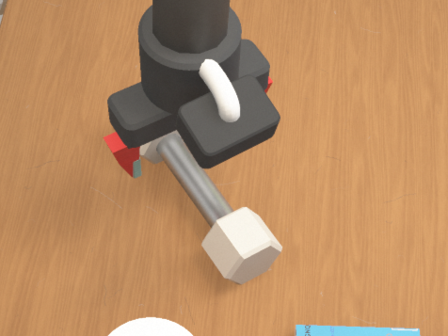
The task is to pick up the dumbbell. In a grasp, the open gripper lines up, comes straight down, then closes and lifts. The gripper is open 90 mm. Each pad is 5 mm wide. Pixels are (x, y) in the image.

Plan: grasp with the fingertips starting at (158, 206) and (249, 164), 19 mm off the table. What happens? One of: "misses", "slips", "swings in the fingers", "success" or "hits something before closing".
success
